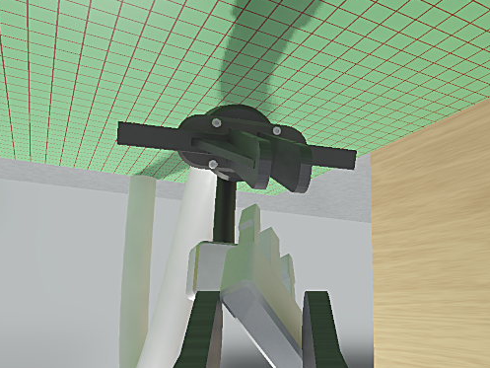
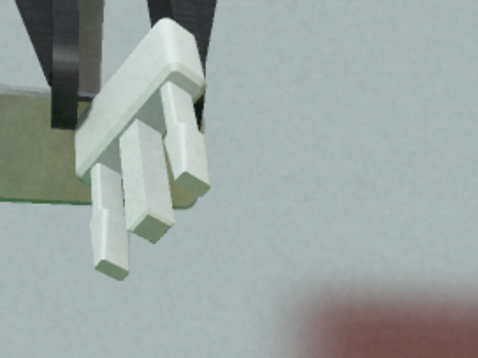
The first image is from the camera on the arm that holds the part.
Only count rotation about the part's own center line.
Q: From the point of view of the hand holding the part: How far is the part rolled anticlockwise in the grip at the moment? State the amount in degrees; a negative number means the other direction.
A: 31.1
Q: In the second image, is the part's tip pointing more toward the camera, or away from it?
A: Toward
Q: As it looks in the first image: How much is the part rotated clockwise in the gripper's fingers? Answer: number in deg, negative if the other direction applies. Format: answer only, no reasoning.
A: -31.1
